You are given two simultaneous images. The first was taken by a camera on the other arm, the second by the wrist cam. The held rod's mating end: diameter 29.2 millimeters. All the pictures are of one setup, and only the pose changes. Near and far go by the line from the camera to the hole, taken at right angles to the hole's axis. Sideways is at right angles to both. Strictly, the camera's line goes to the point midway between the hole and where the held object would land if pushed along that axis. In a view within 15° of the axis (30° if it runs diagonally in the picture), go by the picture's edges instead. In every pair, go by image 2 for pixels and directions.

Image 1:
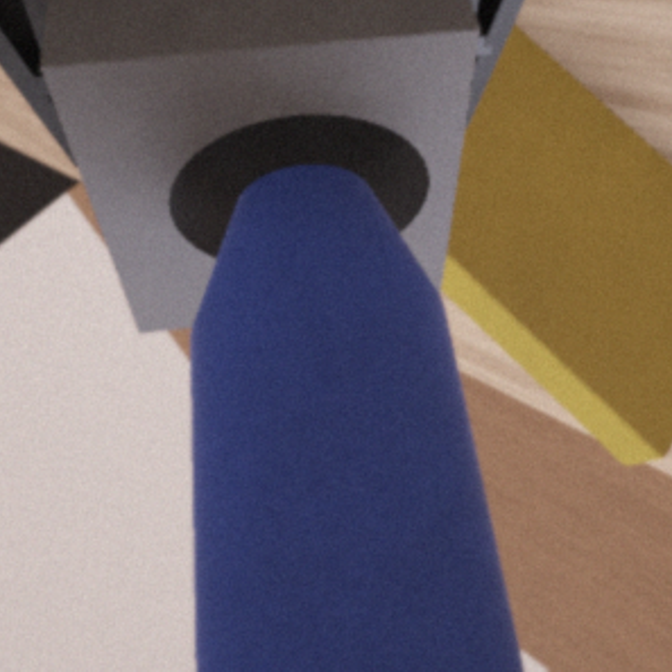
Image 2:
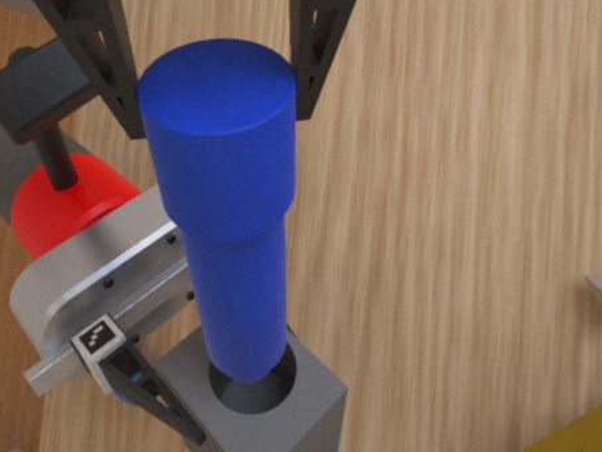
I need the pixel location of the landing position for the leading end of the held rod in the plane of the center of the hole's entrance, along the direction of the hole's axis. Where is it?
[249, 363]

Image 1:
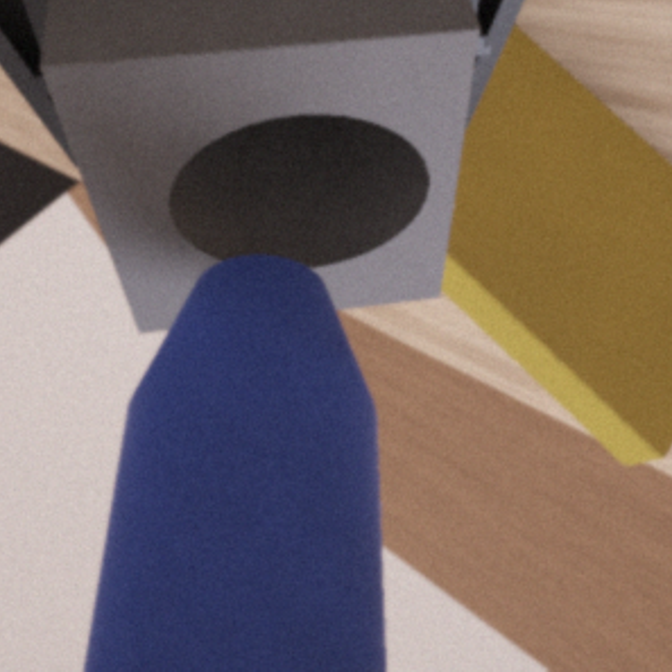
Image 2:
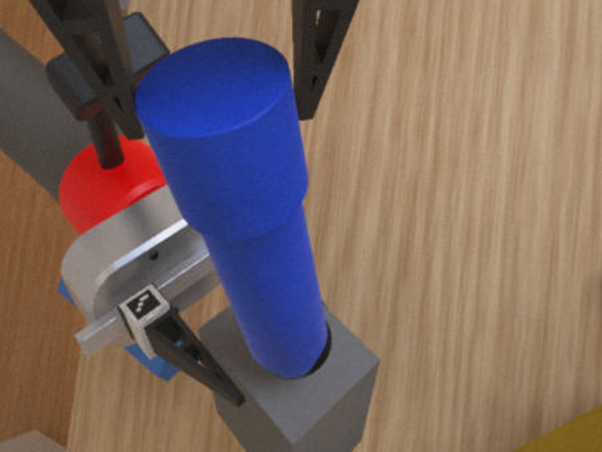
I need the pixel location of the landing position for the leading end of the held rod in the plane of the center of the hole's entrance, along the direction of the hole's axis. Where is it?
[293, 364]

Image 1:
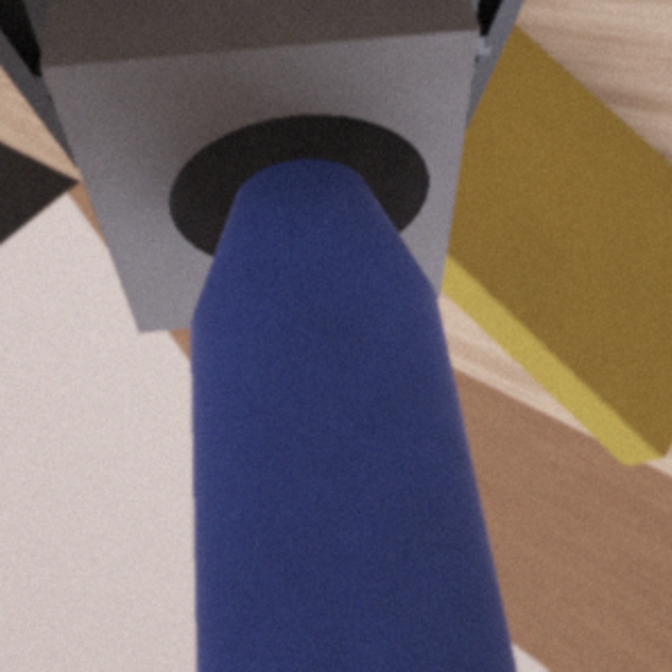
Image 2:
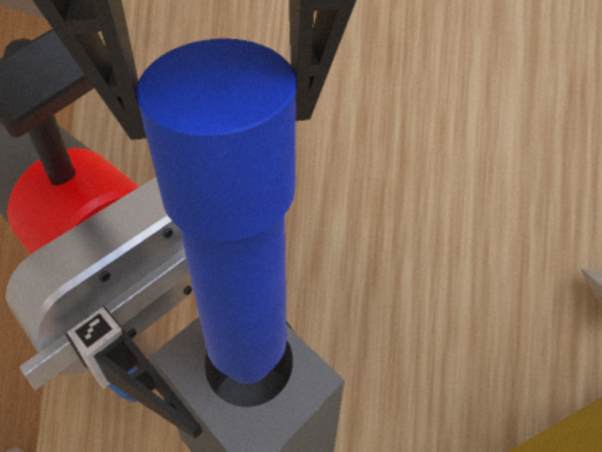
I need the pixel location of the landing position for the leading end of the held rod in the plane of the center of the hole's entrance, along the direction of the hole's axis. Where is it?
[248, 360]

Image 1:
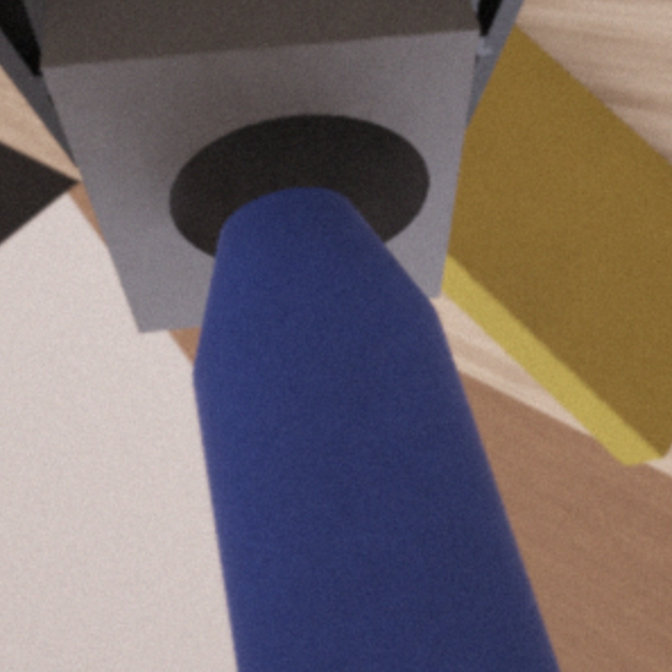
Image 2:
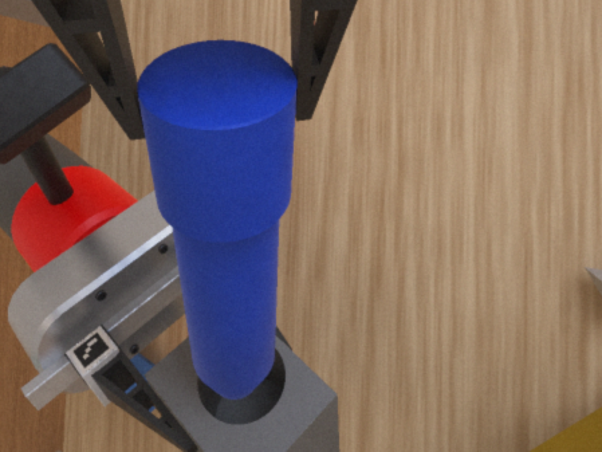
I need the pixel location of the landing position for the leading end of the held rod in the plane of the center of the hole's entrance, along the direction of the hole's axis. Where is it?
[236, 380]
